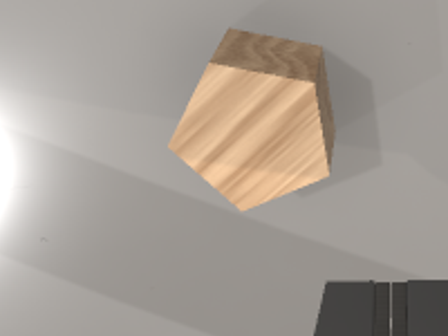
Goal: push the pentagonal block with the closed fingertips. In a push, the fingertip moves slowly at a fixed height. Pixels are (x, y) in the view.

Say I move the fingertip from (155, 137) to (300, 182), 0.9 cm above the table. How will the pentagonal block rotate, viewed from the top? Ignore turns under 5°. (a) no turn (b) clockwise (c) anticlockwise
c
